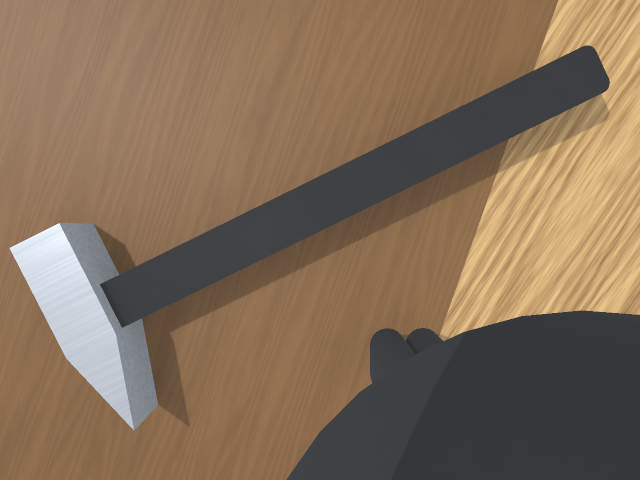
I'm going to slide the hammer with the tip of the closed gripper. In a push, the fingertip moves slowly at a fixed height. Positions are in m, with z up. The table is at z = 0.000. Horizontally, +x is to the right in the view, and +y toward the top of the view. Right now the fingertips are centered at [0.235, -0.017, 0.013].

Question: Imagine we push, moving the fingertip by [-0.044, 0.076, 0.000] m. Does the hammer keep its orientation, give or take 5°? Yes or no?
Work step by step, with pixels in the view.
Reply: The push goes from [404, 358] to [284, 154].
In the view, it goes mostly up.
The center of mass is at [128, 291]. Projected to the push's height, it's at [124, 292].
The push's line passes right of the center of mass.
Pushing up, right of the center of mass, turns it counterclockwise.
Answer: No

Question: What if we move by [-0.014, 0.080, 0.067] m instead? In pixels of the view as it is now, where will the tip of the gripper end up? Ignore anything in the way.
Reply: [407, 65]

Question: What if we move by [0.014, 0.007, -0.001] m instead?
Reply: [441, 339]

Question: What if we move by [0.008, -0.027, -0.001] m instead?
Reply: [424, 427]
